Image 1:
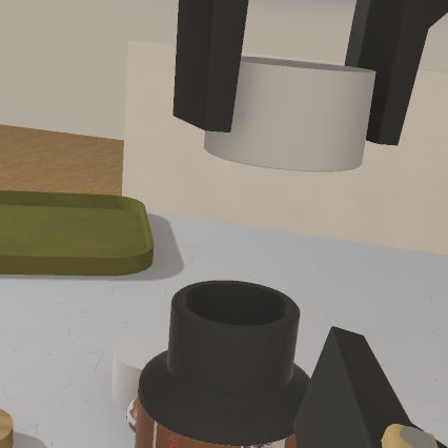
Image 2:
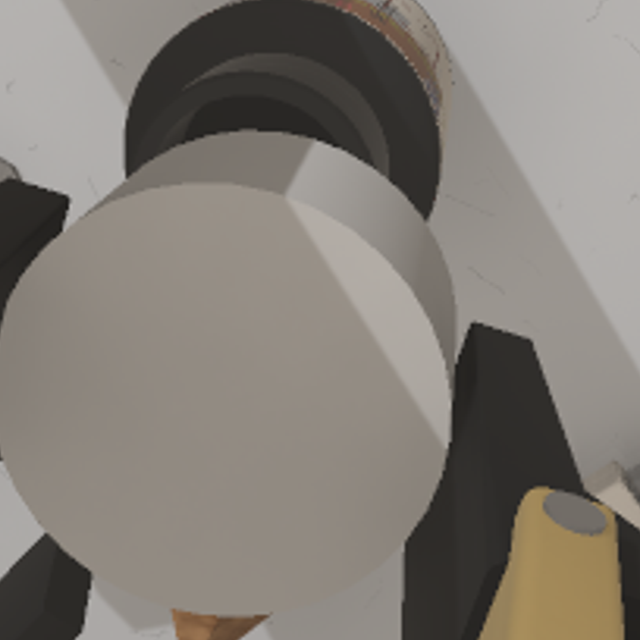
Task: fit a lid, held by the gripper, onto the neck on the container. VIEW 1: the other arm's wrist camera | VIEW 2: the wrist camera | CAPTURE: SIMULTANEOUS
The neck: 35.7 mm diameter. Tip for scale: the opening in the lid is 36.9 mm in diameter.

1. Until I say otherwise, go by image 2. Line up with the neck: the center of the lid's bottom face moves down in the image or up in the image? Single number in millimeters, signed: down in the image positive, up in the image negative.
-3
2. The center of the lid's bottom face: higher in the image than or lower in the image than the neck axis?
lower
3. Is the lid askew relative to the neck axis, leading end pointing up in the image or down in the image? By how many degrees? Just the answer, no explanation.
0°
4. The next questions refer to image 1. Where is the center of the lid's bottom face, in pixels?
[282, 154]
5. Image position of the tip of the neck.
[236, 302]
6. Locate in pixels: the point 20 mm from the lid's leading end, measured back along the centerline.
[291, 76]
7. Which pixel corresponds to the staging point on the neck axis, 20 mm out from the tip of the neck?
[243, 233]
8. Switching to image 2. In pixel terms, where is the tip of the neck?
[251, 198]
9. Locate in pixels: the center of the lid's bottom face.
[263, 320]
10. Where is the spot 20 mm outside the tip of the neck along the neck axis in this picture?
[222, 238]
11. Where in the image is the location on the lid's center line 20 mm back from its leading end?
[225, 395]
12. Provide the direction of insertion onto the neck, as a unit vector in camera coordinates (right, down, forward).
[0.06, -0.25, 0.97]
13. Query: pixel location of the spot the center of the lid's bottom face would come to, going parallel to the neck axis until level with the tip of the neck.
[314, 219]
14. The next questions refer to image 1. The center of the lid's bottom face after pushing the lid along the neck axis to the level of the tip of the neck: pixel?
[265, 300]
